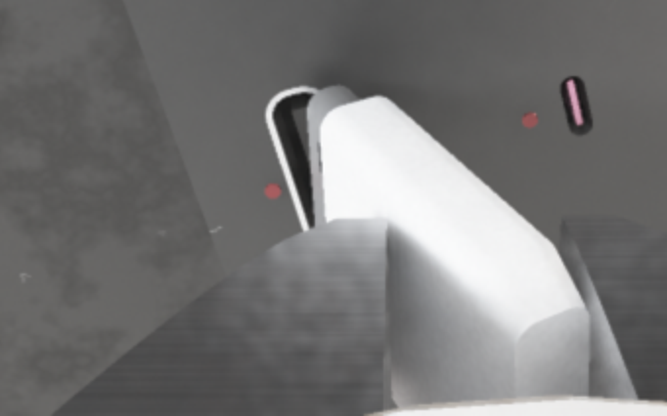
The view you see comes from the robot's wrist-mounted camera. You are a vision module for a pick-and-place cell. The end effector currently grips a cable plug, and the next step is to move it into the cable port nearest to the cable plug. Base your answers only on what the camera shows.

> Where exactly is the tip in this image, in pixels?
[334, 177]

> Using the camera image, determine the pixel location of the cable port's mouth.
[320, 176]

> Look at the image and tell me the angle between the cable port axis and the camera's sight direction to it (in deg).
35.7

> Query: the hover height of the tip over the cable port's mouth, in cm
0.3

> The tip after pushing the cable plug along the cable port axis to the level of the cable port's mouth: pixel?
[333, 161]

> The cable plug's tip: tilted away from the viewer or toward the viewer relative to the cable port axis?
away

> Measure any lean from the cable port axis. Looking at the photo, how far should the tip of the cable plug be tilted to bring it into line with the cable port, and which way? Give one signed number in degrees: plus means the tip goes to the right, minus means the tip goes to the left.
21.3°

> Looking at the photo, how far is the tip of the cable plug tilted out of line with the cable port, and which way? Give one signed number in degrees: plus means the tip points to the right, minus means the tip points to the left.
-21.3°

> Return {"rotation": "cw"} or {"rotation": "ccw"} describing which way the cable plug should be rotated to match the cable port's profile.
{"rotation": "ccw"}

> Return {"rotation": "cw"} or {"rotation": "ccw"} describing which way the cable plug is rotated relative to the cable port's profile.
{"rotation": "cw"}

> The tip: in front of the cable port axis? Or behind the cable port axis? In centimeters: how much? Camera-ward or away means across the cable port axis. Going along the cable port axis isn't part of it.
0.2 cm in front

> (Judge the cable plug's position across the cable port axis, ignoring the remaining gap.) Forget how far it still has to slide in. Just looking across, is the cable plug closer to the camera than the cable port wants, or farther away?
closer

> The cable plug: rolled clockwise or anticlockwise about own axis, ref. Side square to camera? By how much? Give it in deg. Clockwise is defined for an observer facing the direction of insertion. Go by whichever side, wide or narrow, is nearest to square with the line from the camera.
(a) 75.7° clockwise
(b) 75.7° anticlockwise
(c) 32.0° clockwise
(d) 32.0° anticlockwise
c
